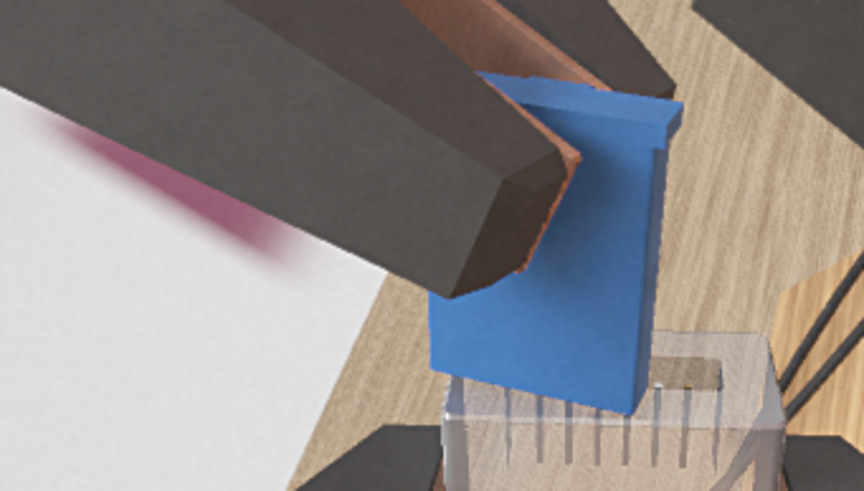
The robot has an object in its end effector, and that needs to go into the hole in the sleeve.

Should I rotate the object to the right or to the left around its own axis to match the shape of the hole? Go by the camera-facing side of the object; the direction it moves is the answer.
Right
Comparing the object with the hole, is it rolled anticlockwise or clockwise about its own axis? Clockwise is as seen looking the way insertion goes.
Clockwise
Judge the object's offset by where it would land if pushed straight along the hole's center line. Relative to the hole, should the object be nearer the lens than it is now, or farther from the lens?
Farther
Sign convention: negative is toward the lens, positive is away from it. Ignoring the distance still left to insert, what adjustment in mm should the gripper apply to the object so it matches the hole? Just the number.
2
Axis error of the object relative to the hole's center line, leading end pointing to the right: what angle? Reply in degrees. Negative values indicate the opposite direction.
-2
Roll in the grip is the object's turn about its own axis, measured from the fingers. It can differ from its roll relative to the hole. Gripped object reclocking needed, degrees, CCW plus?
-14°
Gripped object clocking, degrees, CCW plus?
+14°
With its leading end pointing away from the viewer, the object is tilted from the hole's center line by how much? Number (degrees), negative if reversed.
1
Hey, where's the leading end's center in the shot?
(538, 379)
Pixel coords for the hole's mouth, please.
(614, 371)
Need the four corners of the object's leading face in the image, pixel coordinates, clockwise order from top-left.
(451, 344), (649, 387), (633, 418), (428, 371)
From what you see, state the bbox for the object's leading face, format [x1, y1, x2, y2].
[428, 344, 649, 418]
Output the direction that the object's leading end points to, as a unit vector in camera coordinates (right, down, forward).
[-0.04, 0.86, 0.51]
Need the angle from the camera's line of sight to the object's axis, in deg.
56°
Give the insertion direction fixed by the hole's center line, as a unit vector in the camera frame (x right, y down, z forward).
[-0.01, 0.86, 0.51]
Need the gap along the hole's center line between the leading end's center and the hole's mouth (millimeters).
0 mm
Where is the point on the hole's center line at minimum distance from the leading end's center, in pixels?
(614, 366)
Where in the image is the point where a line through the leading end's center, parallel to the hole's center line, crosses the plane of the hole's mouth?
(538, 383)
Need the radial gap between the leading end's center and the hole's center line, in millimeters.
8 mm
